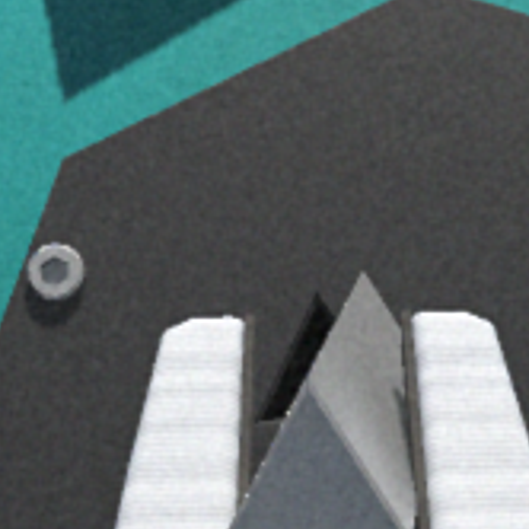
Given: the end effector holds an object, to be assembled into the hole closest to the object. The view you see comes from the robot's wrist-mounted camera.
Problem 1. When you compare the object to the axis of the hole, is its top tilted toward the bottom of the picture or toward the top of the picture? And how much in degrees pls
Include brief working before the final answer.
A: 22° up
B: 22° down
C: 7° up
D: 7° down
Tip at x=366, y=345
50 mm back along its center line: x=314, y=483
If it were straight, that would be at x=382, y=220
The difference has a component of 253.8 px toward the bottom of the picture
At about 13.7 px/mm, that's 253.8 / 13.7 = 18.5 mm
Its top leans asin(18.5 / 50) = 22° that way, so its tip points toward the top of the picture
Final answer: B

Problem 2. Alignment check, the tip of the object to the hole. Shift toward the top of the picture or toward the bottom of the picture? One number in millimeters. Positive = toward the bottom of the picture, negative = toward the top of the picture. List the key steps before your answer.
Tip at x=366, y=345, hole at x=323, y=376
Gap along the axis ≈ 6.2 mm
Pushed straight in, it lands at x=365, y=356
Its miss has a component of 19.9 px toward the top of the picture
Scale that way ≈ 9.3 px/mm
Offset = 19.9 / 9.3 = 2.1 mm
Final answer: 2.1

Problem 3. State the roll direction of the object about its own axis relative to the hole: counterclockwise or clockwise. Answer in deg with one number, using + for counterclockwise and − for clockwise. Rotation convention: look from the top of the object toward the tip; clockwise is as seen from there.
-4

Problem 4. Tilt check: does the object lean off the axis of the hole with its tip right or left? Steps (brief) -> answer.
Tip at x=366, y=345
50 mm back along its center line: x=314, y=483
If it were straight, that would be at x=382, y=220
The difference has a component of 67.3 px left
At about 13.86 px/mm, that's 67.3 / 13.86 = 4.9 mm
Its top leans asin(4.9 / 50) = 6° that way, so its tip points right
Final answer: right

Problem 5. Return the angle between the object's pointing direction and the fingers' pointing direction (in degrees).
31°

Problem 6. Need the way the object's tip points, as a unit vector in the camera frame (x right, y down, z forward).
[0.09, -0.10, 0.99]

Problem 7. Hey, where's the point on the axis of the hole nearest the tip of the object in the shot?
x=323, y=366
